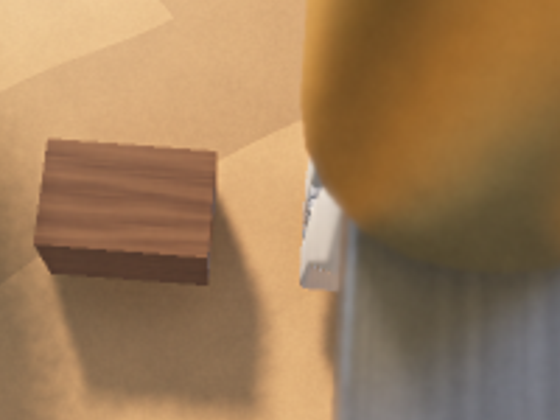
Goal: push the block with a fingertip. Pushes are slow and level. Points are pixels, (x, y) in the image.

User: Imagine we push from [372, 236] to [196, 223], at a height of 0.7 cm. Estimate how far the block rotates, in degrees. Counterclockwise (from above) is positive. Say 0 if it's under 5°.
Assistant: 0
